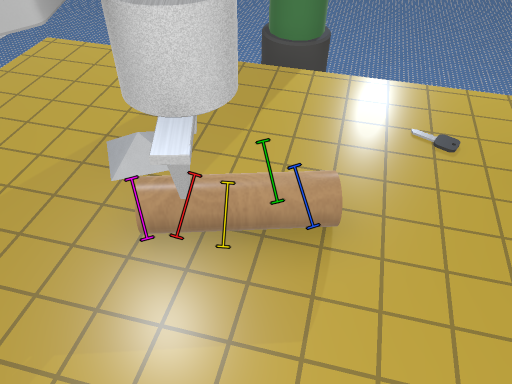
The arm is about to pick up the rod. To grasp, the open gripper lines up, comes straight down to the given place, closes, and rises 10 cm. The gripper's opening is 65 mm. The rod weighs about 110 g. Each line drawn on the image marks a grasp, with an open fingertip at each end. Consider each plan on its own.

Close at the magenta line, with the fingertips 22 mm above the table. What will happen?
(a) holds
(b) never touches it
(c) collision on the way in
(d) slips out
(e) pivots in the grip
d

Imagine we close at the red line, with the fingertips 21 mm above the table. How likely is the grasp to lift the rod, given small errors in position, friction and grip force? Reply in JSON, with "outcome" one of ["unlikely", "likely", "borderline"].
{"outcome": "likely"}

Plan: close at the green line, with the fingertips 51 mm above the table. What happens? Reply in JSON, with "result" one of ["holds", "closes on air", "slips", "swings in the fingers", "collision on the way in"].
{"result": "closes on air"}
